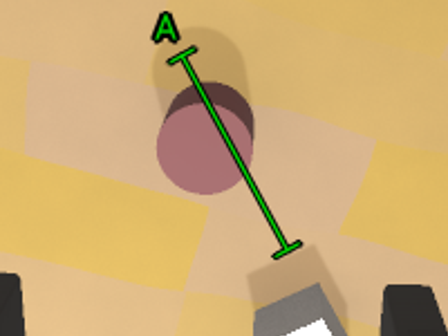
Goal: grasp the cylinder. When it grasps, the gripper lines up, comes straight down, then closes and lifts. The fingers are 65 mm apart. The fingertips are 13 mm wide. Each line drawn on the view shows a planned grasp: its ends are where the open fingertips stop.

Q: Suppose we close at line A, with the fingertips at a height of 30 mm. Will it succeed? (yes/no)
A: no
